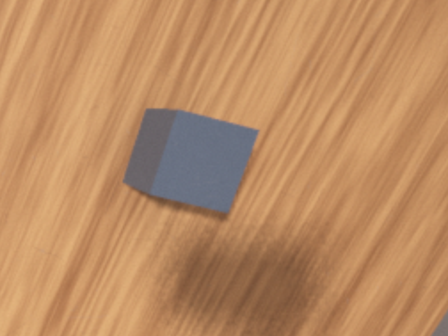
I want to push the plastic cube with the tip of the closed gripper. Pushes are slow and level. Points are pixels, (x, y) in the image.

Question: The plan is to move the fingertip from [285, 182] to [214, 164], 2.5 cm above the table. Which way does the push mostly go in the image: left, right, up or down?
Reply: left

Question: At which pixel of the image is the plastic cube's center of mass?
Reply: [185, 158]

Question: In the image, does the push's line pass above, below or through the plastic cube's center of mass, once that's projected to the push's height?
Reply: Through it

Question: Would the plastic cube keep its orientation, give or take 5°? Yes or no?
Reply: Yes
